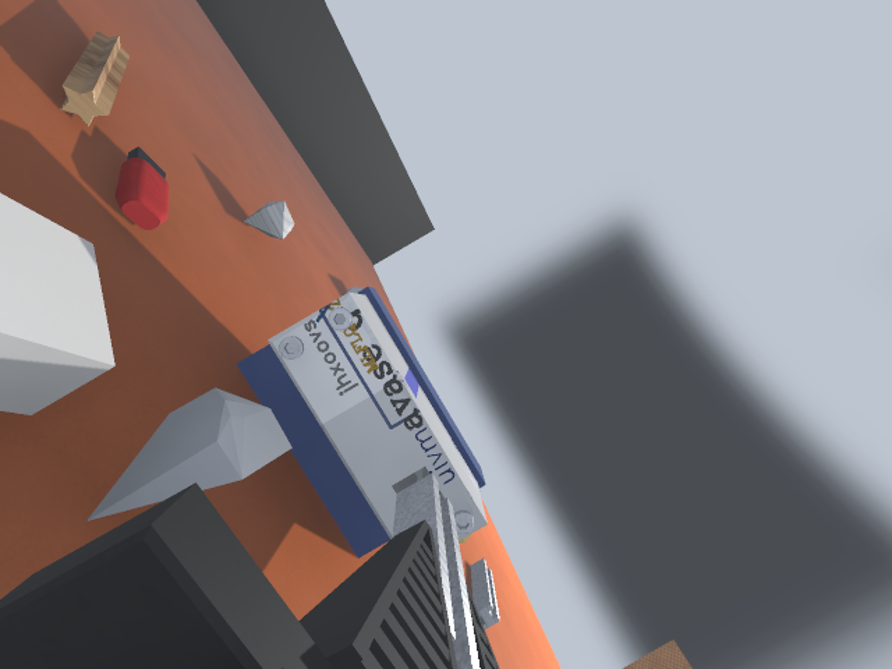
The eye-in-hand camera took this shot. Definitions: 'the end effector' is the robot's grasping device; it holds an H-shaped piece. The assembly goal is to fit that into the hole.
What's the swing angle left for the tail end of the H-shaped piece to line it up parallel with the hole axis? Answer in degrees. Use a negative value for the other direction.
2.3
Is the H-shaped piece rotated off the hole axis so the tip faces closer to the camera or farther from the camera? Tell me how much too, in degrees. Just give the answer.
Closer, 1.1 degrees
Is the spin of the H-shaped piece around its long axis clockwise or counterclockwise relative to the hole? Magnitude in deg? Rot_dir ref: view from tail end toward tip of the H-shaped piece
Clockwise, 0.5 degrees
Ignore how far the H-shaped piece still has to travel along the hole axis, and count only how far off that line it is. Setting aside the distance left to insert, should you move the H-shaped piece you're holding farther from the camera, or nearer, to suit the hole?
Farther
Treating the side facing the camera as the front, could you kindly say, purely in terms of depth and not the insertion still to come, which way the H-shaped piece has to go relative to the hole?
Toward the back
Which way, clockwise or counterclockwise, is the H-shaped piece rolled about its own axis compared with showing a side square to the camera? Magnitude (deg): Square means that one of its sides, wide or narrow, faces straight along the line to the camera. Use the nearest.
Counterclockwise, 27.8 degrees
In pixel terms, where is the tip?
x=424, y=499
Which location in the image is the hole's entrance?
x=418, y=492
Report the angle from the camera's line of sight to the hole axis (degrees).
24.3 degrees
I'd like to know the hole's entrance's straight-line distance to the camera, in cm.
13.1 cm
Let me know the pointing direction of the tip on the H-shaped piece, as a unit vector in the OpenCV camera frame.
[-0.07, -0.09, 0.99]
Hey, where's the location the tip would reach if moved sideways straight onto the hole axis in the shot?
x=417, y=504
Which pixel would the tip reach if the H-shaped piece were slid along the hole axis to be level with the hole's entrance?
x=425, y=488
